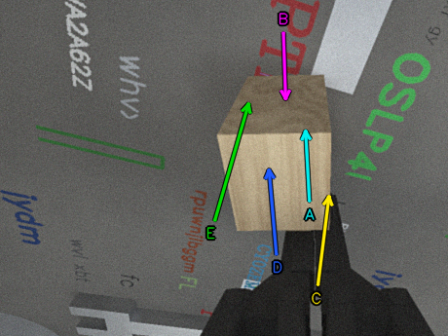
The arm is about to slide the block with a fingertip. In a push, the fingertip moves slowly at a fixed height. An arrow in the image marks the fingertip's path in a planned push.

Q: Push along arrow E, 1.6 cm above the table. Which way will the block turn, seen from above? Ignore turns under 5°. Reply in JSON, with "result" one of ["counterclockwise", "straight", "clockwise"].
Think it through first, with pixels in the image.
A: The push goes from [214, 220] to [248, 104].
In the image, it goes mostly up.
The center of mass is at [284, 145]. Projected to the push's height, it's at [285, 137].
The push's line passes left of the center of mass.
Pushing up, left of the center of mass, turns it clockwise.
Answer: {"result": "clockwise"}
